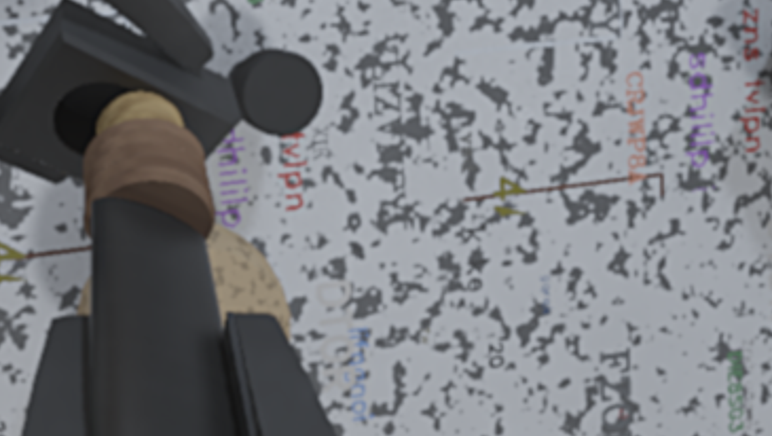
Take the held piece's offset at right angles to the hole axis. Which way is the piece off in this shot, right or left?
It's off to the right.
